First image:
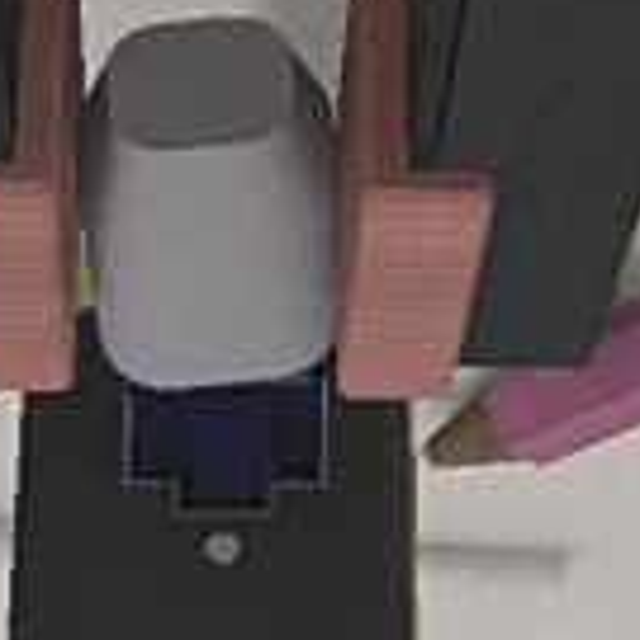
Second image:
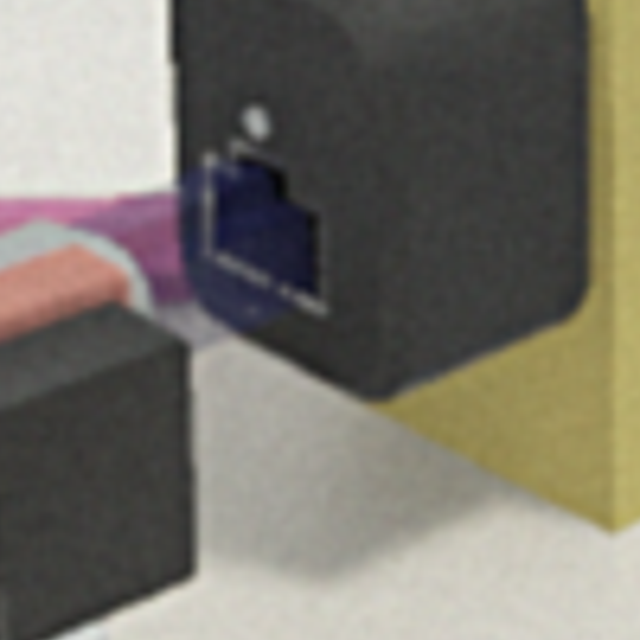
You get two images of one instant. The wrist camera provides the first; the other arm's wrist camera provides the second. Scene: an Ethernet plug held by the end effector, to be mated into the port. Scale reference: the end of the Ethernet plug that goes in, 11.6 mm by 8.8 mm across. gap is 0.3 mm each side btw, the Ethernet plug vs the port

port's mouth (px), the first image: (225, 431)
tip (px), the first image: (227, 427)
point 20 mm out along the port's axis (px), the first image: (225, 263)
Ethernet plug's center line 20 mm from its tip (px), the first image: (213, 251)
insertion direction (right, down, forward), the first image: [0.03, 0.39, 0.92]
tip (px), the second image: (258, 235)
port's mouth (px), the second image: (265, 233)
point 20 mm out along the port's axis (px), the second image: (34, 324)
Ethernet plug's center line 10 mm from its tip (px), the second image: (150, 284)
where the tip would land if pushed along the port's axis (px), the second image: (263, 233)
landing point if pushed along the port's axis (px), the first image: (227, 430)

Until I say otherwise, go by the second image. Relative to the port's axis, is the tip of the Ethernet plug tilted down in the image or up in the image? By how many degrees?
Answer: 2° up

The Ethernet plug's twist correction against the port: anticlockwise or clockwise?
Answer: The twist correction is clockwise.

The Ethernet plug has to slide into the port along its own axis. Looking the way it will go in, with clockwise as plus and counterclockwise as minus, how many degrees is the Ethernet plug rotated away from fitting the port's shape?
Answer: -7°
